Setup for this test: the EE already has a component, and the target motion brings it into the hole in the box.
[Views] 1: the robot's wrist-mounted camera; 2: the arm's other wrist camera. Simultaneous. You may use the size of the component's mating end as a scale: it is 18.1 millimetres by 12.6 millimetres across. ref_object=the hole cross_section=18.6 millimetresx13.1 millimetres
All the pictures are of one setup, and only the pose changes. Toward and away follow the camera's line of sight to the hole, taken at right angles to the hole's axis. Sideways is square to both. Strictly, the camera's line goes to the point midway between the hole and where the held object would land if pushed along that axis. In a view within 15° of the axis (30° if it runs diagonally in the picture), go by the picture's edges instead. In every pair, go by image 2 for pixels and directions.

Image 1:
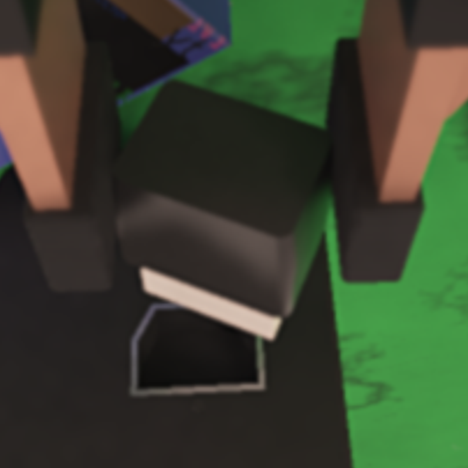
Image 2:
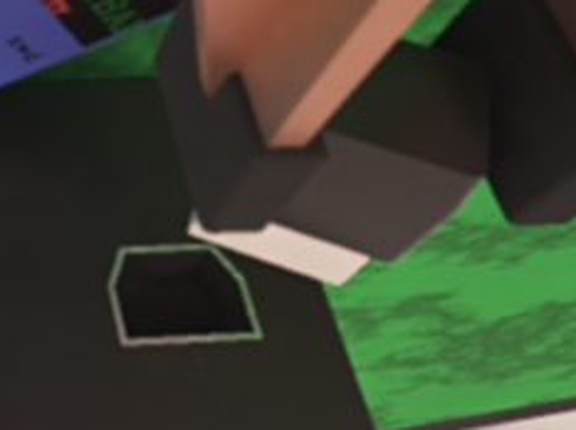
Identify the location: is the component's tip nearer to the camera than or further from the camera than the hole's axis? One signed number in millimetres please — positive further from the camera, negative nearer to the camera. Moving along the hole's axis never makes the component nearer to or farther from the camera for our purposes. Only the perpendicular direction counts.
+4.2

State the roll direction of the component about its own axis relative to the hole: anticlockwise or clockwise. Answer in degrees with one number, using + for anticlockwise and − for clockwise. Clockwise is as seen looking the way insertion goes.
-25

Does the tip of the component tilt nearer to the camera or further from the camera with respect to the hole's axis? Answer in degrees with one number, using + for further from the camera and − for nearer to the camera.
0

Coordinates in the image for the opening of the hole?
[178, 292]

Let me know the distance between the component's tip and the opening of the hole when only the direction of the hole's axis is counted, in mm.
22.3 mm

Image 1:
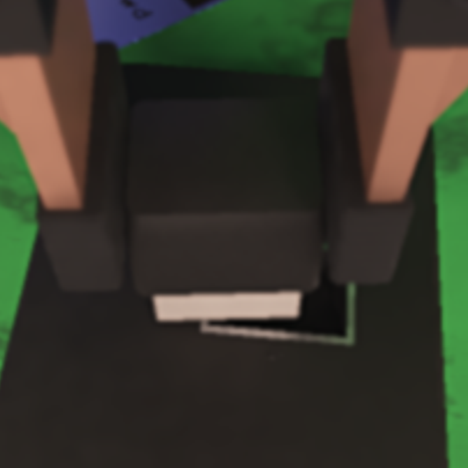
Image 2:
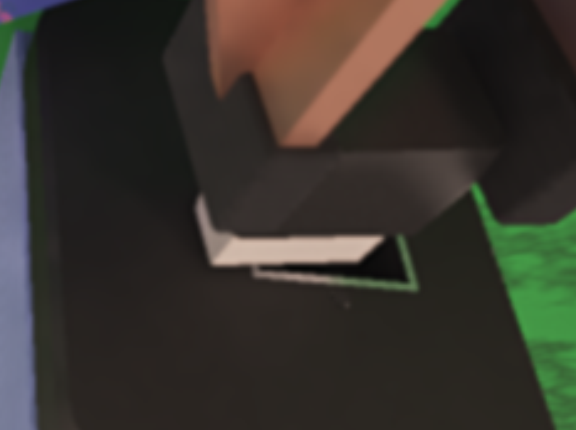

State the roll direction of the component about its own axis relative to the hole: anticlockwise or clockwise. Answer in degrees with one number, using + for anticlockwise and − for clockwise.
+7

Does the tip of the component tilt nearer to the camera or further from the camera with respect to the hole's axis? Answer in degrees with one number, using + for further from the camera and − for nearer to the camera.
+1

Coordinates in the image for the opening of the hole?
[323, 229]

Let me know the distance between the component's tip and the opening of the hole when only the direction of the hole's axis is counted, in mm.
1.5 mm

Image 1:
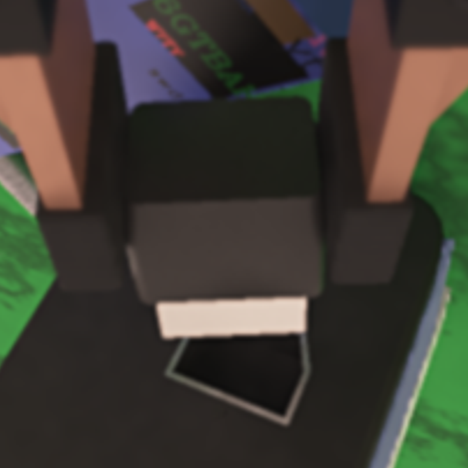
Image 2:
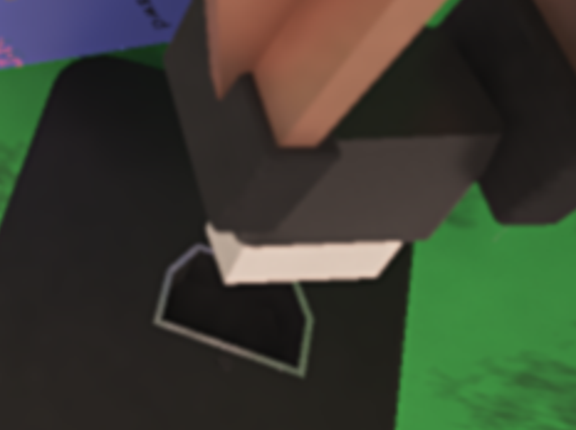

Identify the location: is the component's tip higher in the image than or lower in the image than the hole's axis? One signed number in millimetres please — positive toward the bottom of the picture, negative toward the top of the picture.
0.0

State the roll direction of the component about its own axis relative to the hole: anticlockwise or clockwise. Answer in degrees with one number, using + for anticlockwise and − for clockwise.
+26

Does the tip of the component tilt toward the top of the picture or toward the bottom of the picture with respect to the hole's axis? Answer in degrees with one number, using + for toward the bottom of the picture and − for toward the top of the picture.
+5

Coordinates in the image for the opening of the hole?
[236, 303]

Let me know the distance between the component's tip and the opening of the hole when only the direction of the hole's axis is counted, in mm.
21.0 mm

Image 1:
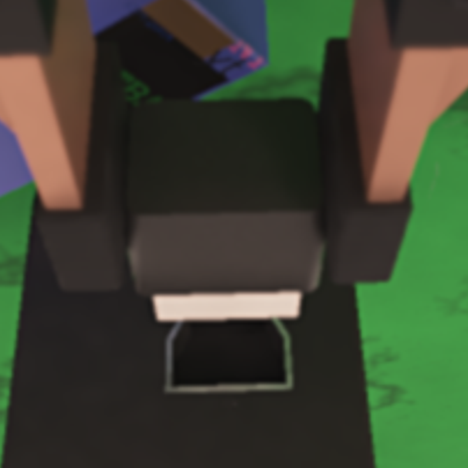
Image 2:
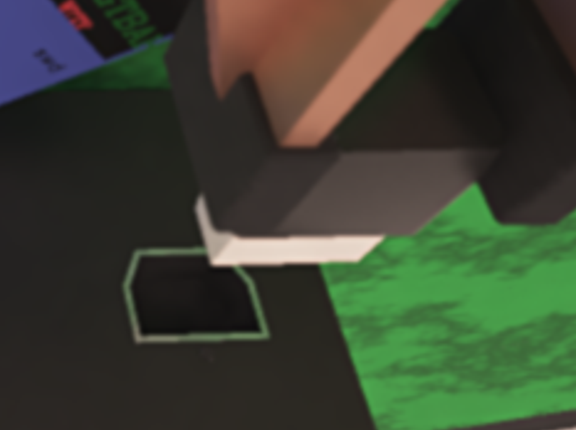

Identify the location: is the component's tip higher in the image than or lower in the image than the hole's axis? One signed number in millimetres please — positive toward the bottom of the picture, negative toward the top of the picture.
+1.7

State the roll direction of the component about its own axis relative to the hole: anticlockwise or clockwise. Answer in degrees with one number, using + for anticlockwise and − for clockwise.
0

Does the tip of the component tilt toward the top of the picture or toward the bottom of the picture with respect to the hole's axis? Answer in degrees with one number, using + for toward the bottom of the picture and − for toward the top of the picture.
0

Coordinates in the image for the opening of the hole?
[190, 293]

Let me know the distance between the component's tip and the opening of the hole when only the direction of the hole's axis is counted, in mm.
29.7 mm
